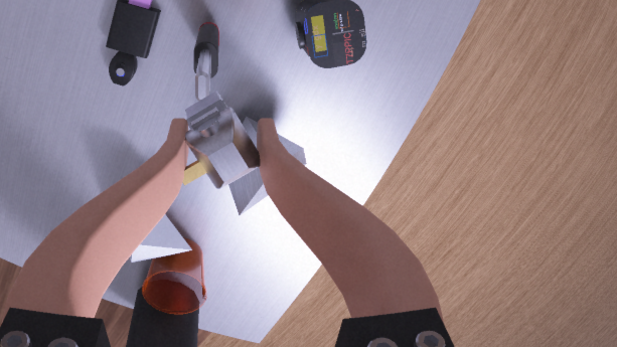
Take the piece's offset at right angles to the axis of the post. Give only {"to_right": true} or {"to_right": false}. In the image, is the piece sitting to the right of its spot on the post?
{"to_right": true}
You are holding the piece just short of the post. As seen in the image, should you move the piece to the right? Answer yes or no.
No
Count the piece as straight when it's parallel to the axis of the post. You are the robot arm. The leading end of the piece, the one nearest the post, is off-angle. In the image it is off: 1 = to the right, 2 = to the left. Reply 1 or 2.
2
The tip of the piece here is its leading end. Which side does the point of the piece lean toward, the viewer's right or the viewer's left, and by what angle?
The viewer's left, 5°
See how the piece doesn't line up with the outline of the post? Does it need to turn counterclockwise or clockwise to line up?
clockwise
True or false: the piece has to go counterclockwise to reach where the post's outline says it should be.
False.
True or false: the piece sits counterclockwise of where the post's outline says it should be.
True.
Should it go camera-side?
Yes.
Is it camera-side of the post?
No.
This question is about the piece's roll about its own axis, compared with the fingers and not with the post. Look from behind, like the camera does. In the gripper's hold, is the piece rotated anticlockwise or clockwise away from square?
It's rotated anticlockwise by 30 degrees.
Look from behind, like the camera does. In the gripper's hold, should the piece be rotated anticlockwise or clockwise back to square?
It should be rotated clockwise by 30 degrees.
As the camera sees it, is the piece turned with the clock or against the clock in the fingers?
against
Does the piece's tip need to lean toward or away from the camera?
It needs to lean toward the camera.
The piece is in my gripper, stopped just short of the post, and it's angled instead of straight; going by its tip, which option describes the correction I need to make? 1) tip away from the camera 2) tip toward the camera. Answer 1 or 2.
2
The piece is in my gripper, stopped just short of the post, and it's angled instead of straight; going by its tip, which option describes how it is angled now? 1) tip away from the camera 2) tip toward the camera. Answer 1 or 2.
1
